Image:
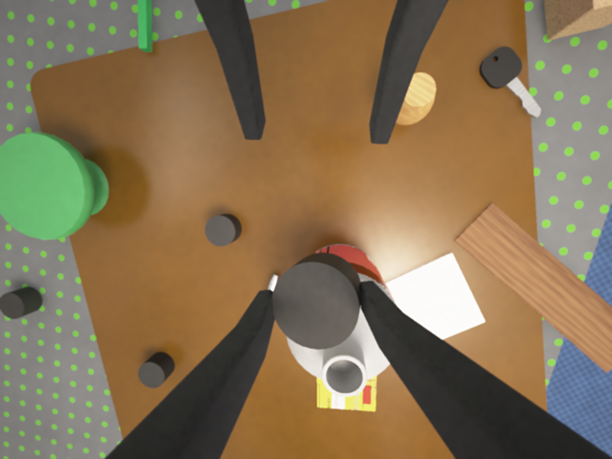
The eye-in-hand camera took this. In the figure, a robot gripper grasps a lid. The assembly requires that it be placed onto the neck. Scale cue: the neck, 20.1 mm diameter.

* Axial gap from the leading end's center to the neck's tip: 20.1 mm
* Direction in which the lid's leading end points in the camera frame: [0.23, -0.08, 0.97]
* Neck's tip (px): (344, 376)
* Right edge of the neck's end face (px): (366, 378)
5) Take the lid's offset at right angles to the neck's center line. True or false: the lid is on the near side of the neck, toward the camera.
True
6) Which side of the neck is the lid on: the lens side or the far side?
the lens side
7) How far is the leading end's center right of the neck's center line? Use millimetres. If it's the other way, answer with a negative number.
-7.9
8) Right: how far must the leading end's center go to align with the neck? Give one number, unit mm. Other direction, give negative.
7.9
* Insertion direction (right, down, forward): [0.10, -0.14, 0.98]
